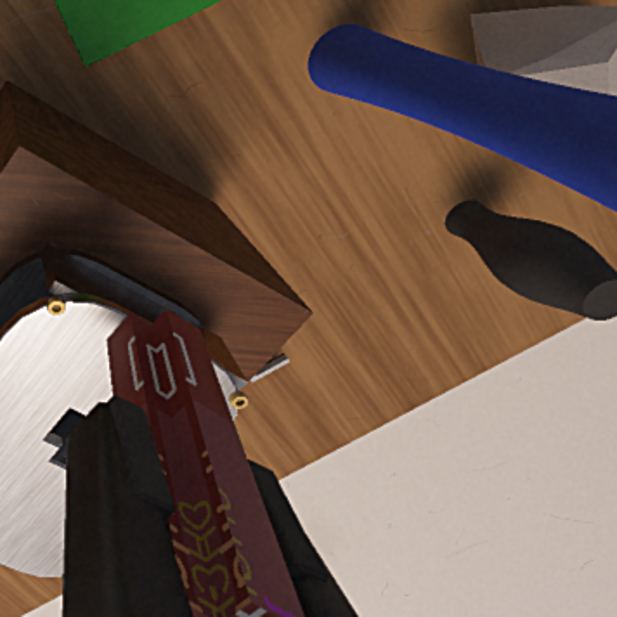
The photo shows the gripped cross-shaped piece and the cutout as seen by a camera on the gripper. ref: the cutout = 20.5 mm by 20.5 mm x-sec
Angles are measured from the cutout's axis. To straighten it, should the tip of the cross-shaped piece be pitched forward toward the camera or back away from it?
The tip should be pitched forward toward the camera.
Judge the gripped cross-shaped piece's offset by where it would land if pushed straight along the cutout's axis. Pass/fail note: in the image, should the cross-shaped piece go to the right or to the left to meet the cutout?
To the left
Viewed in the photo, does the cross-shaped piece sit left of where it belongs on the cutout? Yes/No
No
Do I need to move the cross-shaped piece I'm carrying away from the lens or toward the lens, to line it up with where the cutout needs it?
I need to move it away from the lens.
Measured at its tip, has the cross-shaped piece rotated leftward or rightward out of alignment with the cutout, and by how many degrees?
Rightward, 8°
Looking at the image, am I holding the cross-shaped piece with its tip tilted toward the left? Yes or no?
No
